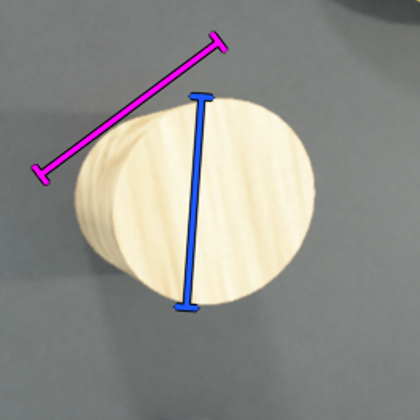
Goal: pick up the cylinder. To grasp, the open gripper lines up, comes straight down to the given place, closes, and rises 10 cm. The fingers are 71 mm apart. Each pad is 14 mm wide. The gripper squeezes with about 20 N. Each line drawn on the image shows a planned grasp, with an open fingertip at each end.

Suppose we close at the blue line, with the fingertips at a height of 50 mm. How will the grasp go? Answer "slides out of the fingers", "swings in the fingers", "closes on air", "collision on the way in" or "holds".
holds
